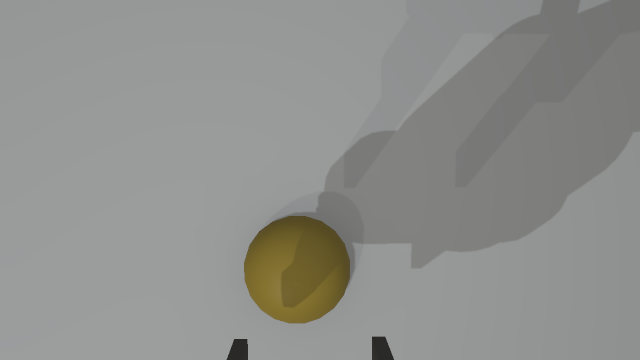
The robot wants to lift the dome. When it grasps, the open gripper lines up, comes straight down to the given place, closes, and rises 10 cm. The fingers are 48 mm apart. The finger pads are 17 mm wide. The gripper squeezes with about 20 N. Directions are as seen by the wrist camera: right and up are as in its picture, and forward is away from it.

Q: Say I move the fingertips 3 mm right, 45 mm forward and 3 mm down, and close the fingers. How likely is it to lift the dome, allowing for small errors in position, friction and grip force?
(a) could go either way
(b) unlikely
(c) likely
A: b

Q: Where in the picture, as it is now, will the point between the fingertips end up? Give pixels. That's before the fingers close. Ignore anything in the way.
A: [318, 324]

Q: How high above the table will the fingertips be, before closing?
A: 19 mm
